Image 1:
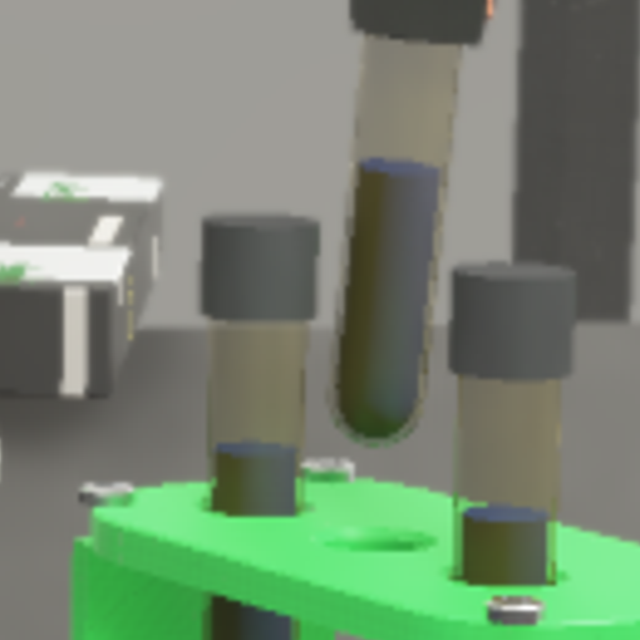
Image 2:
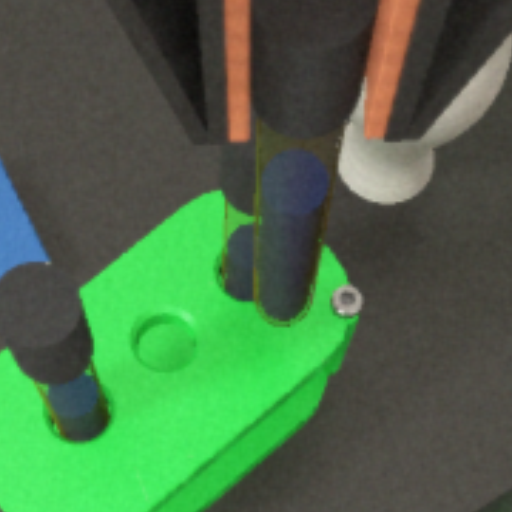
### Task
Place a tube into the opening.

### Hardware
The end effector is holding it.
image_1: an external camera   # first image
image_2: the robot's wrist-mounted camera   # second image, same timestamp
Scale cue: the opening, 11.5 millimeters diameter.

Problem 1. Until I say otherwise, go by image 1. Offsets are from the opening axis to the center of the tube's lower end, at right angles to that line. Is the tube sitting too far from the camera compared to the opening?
Yes

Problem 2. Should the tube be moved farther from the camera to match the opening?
No

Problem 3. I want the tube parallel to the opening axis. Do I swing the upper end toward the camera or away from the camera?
away

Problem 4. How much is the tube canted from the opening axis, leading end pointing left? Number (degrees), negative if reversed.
4

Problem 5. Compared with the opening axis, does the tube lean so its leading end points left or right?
left

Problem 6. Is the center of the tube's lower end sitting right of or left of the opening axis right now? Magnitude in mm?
left, 0.6 mm
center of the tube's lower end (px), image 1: (371, 444)
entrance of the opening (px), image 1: (374, 539)
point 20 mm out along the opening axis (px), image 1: (380, 349)
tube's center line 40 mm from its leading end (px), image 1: (408, 80)
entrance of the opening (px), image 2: (165, 338)
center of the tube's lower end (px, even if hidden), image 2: (282, 310)
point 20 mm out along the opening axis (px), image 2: (158, 265)
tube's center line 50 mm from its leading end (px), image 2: (309, 39)
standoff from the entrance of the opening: 6.3 mm
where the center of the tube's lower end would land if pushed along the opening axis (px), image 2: (277, 330)
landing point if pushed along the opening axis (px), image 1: (369, 501)

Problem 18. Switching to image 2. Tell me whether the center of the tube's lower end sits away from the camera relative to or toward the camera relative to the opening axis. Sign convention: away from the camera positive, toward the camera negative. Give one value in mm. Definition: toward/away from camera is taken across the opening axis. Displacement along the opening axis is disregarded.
3.1

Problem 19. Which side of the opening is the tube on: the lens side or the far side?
the far side

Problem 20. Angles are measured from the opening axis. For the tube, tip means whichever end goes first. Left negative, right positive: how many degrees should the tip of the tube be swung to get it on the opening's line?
-4°

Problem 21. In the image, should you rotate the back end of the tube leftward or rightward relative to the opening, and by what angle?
Rightward, 4°
